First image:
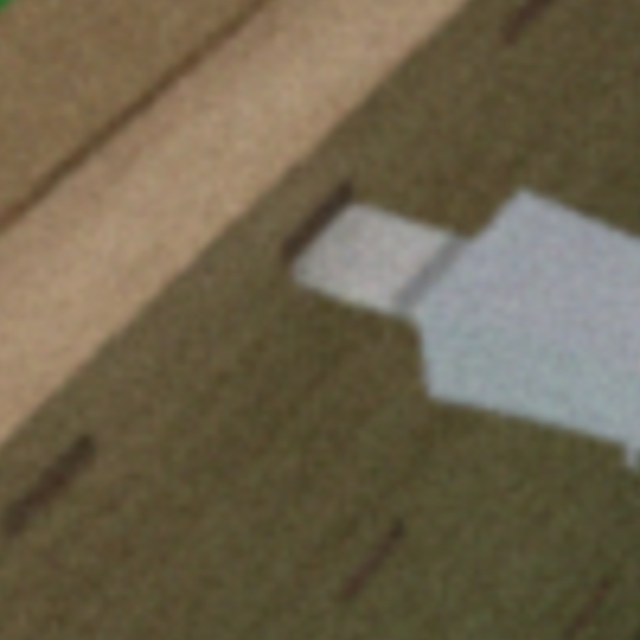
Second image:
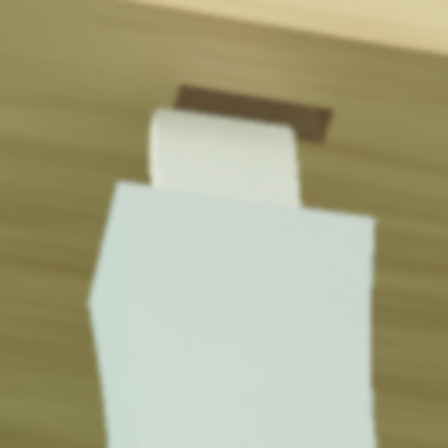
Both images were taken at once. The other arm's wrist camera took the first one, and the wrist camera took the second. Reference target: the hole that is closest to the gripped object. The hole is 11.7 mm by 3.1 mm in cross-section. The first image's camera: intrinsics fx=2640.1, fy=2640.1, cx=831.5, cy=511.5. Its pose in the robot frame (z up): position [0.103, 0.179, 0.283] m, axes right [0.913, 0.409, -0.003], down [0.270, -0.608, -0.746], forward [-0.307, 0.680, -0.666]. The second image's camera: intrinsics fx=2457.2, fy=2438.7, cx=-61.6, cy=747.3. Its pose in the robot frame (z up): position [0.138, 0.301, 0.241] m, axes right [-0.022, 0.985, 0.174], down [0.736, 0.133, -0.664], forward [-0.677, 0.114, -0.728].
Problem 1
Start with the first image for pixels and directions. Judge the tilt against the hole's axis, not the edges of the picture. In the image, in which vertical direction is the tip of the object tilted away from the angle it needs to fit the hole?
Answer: Up
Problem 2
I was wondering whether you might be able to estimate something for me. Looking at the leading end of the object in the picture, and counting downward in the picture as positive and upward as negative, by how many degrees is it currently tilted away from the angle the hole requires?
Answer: -2°
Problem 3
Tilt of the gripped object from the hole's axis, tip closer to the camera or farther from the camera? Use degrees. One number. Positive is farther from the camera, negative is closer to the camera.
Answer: -1
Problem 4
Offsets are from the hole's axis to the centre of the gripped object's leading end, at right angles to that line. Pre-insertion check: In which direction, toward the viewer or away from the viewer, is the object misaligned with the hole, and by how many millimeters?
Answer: Toward the viewer, 1.6 mm
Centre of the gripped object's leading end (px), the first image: (322, 241)
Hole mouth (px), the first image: (318, 220)
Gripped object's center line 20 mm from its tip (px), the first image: (516, 304)
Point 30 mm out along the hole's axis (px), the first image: (612, 302)
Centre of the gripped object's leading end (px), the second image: (221, 126)
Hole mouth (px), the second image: (252, 114)
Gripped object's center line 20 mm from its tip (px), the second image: (231, 298)
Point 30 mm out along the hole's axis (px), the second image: (281, 368)
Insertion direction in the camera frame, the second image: [0.02, -0.74, 0.68]
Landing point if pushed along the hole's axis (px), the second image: (220, 112)
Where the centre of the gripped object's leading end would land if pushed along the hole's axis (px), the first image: (304, 236)
